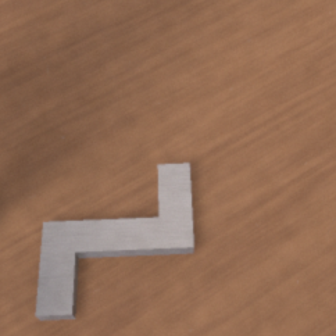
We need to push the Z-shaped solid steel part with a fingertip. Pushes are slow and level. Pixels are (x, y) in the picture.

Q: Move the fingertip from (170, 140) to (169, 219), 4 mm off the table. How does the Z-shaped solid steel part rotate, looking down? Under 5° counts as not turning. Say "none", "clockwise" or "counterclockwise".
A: clockwise
